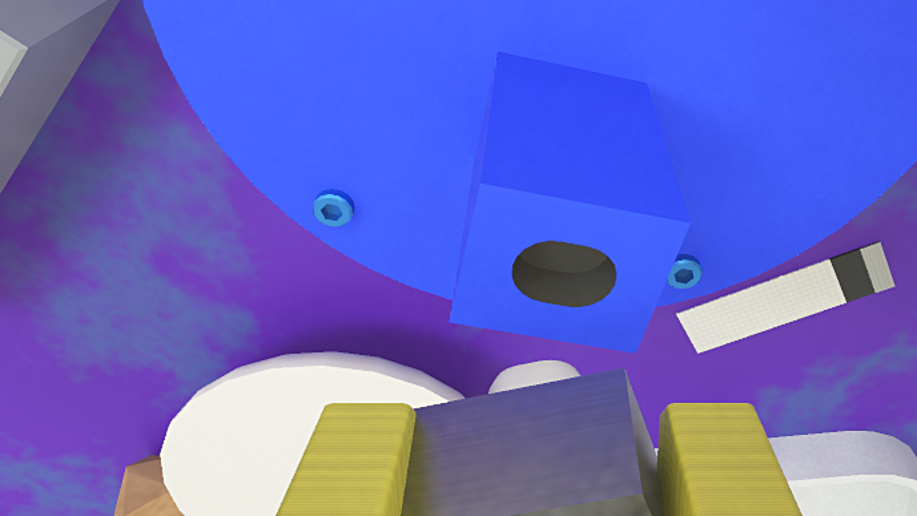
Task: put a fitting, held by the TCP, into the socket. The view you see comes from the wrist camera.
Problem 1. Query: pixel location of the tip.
[537, 381]
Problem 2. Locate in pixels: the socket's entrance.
[564, 275]
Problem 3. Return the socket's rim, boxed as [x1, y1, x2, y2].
[511, 240, 616, 307]
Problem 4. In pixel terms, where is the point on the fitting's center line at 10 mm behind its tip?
[539, 479]
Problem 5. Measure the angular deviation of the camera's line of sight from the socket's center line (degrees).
41°
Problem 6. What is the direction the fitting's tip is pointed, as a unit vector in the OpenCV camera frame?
[-0.02, -0.59, 0.80]
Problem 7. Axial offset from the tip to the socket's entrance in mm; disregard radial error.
8.4 mm
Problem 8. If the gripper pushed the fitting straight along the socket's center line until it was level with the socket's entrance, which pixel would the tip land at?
[537, 320]
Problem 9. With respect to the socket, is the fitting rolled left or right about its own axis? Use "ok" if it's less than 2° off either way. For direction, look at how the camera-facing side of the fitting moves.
Left
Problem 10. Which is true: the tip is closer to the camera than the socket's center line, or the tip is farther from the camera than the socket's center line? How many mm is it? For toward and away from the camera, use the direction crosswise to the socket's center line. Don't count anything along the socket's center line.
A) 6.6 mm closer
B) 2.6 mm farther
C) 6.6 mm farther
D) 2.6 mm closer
C
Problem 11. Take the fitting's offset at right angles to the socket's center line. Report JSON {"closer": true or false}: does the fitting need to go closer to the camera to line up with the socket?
{"closer": true}
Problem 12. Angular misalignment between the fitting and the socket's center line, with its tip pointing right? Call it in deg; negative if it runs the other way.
-1
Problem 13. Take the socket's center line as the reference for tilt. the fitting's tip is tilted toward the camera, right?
yes
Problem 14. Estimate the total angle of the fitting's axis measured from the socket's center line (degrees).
7°
